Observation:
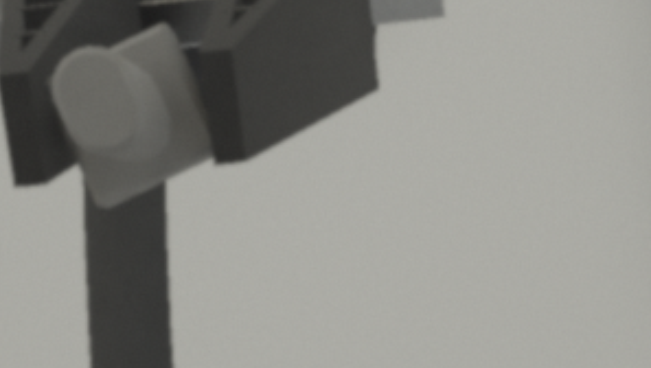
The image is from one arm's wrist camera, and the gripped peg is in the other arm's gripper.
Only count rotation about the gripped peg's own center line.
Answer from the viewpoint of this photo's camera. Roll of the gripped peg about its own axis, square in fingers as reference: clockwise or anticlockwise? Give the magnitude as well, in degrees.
anticlockwise, 19 degrees
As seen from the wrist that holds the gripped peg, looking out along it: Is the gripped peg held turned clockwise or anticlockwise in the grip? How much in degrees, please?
clockwise, 19 degrees
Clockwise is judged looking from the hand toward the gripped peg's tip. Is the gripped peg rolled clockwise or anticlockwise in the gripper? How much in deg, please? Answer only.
clockwise, 19 degrees
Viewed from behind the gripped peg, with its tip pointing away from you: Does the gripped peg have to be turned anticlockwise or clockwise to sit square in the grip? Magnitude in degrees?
anticlockwise, 19 degrees
